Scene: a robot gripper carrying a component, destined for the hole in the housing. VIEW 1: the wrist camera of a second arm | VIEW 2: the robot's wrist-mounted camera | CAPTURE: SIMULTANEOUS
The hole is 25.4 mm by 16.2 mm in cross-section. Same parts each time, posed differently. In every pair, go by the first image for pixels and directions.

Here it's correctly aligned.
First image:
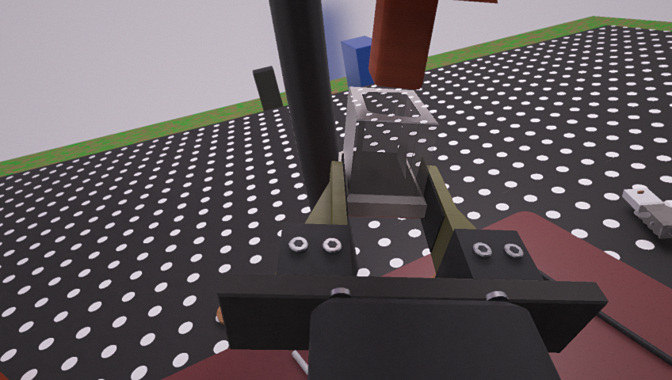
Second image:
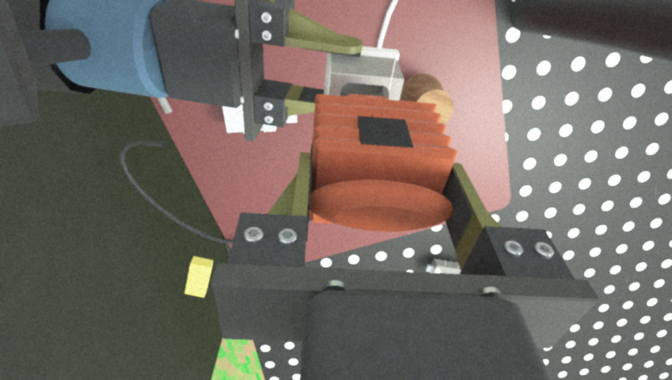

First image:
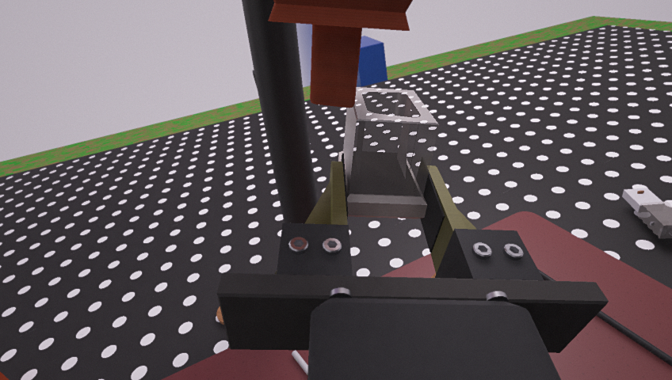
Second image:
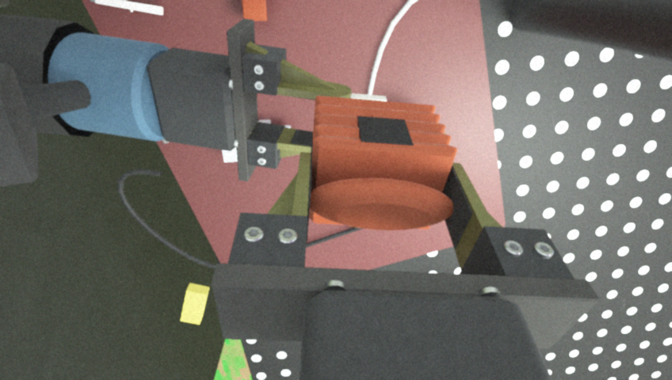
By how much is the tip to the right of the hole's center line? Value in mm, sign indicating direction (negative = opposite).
-18.9
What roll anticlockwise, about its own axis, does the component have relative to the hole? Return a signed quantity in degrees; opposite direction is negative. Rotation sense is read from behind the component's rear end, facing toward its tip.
0
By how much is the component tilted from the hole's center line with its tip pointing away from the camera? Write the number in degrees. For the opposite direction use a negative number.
0
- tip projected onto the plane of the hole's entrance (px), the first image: [331, 96]
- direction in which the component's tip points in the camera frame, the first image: [-0.07, 0.85, 0.52]

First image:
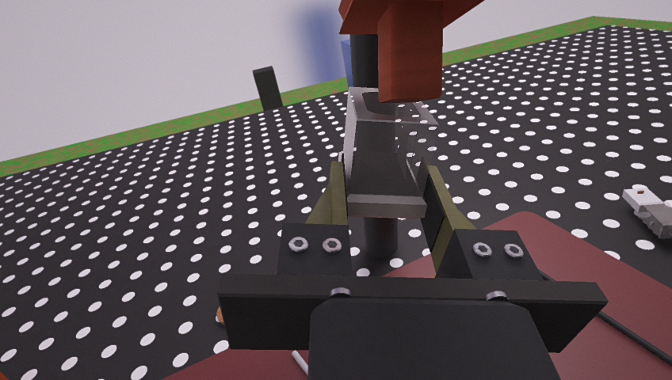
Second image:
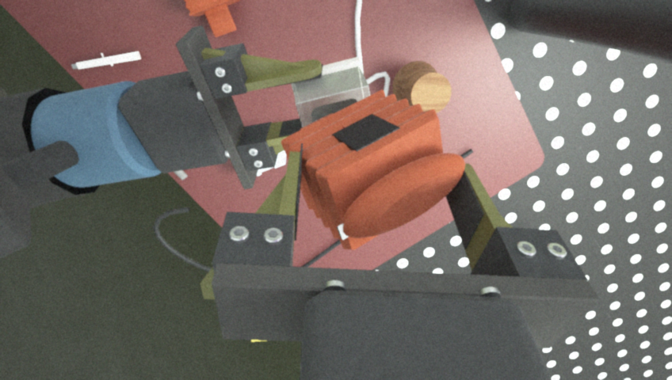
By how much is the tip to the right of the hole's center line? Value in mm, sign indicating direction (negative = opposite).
+5.3
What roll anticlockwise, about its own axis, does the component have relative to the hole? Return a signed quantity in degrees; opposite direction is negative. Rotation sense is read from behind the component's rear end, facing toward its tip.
+3
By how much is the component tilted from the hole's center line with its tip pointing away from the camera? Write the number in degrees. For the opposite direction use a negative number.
-20
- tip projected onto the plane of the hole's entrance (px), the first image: [404, 113]
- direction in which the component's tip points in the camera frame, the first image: [0.03, 0.98, 0.17]

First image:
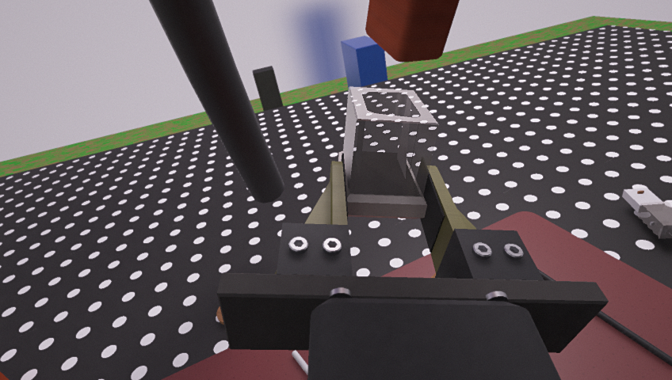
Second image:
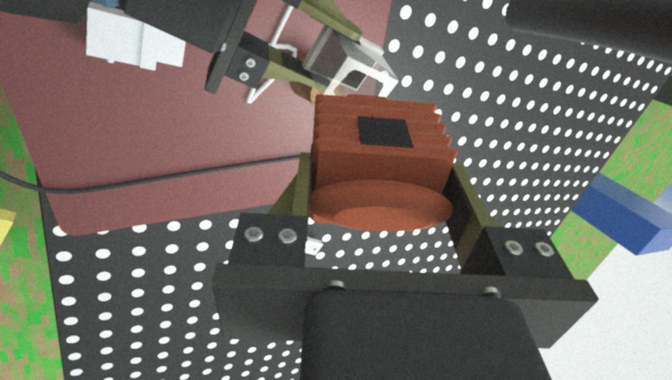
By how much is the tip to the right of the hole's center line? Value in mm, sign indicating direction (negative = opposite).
+0.5
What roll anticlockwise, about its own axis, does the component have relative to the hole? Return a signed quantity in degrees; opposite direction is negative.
+26
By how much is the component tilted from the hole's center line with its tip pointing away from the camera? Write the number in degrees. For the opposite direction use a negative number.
+17
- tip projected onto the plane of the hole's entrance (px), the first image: [390, 108]
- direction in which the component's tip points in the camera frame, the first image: [-0.08, 0.66, 0.75]

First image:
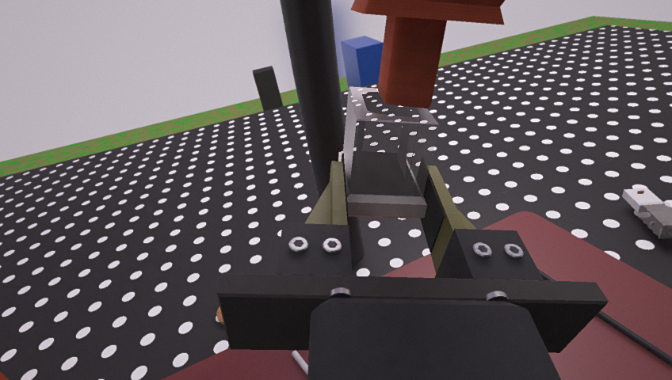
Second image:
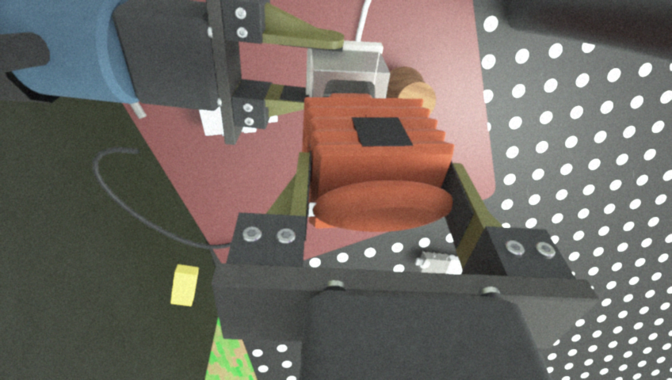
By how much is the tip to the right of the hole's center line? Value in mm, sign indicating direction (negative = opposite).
+3.7
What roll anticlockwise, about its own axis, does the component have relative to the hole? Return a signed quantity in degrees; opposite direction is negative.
-1
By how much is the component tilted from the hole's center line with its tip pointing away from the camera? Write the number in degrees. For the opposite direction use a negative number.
-4
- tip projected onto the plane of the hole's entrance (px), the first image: [400, 103]
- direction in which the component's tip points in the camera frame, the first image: [-0.07, 0.89, 0.45]

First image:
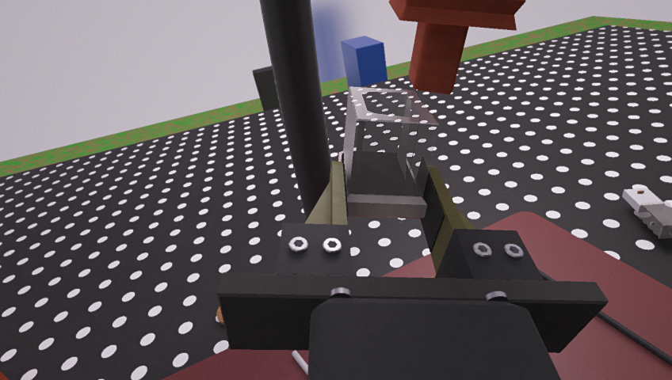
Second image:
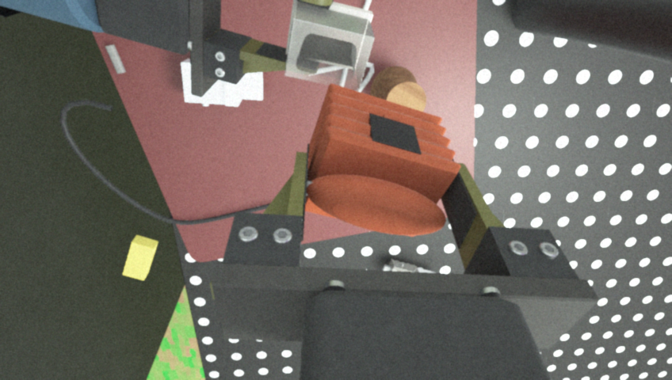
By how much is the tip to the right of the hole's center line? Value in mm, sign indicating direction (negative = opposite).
+12.2
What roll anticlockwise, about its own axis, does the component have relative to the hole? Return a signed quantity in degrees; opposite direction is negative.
-5
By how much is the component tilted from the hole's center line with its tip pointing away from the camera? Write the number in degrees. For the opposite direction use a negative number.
+2
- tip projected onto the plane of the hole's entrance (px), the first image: [427, 86]
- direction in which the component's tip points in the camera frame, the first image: [-0.07, 0.83, 0.55]
